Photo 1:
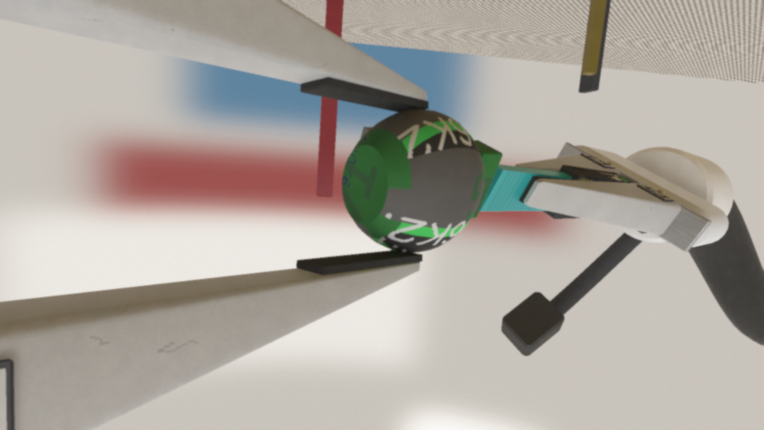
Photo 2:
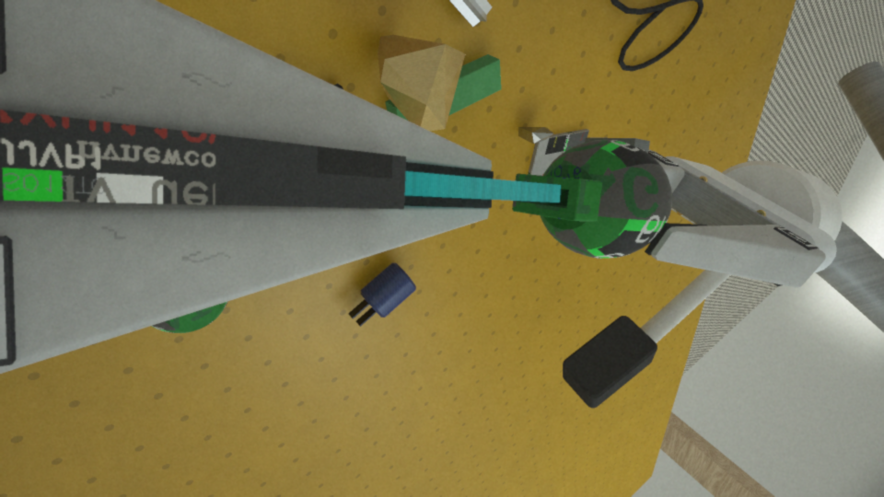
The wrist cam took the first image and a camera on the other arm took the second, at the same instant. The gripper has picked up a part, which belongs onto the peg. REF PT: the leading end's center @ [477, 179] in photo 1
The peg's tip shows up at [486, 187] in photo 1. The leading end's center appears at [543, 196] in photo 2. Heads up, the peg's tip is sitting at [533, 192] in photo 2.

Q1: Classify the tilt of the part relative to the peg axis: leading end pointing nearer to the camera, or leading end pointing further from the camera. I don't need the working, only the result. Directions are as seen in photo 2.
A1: further
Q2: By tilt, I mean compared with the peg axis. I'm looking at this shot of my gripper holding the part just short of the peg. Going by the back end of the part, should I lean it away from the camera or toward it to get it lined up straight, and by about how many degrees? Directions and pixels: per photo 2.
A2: Away from the camera, 5°
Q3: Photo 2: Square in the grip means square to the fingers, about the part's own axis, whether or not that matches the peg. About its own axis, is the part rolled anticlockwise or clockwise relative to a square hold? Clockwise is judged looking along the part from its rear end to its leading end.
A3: clockwise
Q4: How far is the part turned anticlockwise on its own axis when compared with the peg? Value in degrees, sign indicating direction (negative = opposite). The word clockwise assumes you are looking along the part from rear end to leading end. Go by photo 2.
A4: +4
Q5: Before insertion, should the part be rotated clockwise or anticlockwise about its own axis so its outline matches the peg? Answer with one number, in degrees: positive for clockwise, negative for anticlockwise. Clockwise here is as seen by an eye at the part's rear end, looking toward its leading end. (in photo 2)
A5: +4
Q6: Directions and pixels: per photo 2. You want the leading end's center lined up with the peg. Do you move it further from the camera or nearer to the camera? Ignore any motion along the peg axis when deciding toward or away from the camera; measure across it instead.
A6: nearer
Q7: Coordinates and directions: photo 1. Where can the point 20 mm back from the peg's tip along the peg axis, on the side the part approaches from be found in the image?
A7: [455, 185]
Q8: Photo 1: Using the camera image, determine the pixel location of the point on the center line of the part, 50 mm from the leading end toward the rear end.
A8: [375, 184]
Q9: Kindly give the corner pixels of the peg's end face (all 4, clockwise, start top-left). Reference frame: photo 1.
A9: [493, 163], [503, 170], [480, 211], [471, 204]
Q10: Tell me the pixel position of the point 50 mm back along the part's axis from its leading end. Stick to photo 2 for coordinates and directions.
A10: [627, 201]
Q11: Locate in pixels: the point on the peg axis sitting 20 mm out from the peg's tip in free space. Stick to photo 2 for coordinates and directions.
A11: [569, 195]
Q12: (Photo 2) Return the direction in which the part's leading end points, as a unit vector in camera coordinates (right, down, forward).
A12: [-0.77, 0.03, -0.63]
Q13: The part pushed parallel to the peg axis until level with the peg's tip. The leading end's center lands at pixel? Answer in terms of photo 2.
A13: [523, 194]
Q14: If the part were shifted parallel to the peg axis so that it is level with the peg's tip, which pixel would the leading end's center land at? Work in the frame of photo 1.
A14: [492, 180]
